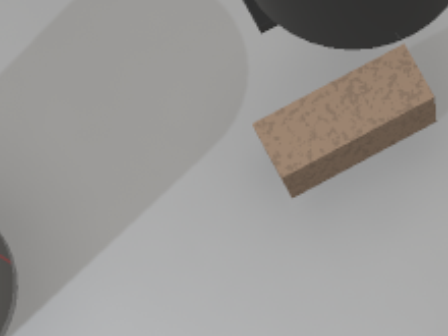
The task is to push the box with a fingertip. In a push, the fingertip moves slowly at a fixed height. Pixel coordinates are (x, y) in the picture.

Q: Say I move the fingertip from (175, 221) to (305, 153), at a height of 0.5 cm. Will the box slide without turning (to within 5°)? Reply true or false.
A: true
